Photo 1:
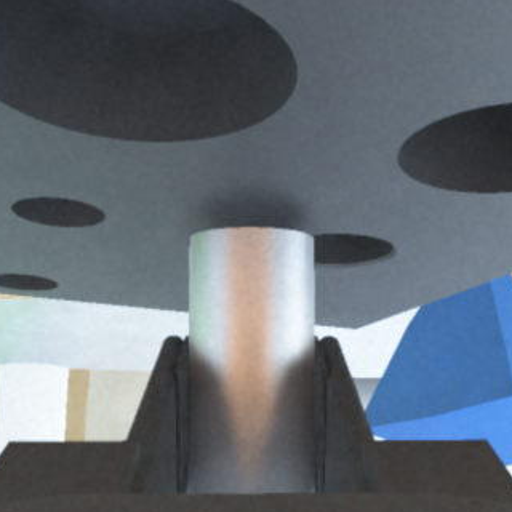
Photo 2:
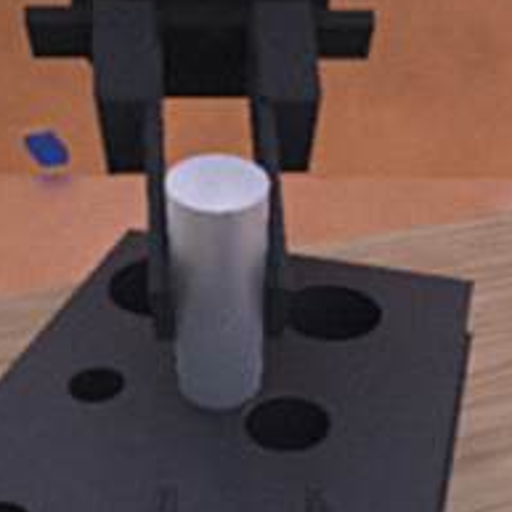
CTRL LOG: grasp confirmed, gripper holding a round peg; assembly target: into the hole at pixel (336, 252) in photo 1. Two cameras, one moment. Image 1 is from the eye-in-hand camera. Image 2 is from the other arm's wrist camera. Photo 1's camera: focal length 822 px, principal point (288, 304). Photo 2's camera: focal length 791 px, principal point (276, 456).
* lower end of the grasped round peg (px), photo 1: (252, 239)
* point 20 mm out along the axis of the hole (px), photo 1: (336, 359)
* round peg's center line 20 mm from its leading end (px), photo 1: (251, 360)
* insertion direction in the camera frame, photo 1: [0.01, -0.97, 0.22]
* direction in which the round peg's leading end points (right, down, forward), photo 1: [0.00, -0.99, 0.10]
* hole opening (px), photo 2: (286, 421)
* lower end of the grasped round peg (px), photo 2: (219, 379)
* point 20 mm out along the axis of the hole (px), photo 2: (289, 353)
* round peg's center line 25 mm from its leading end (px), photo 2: (218, 299)
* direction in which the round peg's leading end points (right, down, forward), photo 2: [-0.05, 0.64, 0.77]
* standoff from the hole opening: 2.5 mm
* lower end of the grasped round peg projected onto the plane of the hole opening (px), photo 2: (219, 387)
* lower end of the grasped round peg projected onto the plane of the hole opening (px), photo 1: (252, 224)
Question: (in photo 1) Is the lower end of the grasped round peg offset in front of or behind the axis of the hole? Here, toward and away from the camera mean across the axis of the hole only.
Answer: in front
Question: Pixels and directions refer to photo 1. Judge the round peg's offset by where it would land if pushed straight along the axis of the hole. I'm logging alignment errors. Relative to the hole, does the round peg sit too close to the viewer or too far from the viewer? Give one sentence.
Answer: It sits too close to the viewer.
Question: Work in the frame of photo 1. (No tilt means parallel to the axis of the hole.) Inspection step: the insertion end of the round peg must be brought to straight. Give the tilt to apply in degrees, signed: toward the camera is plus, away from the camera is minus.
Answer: -7°
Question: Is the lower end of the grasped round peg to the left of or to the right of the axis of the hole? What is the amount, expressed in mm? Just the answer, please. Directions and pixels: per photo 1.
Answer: 14.7 mm left
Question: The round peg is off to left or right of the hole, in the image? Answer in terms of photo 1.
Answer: Left
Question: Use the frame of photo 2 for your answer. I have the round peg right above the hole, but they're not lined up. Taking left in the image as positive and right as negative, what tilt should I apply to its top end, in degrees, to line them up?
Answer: 2°
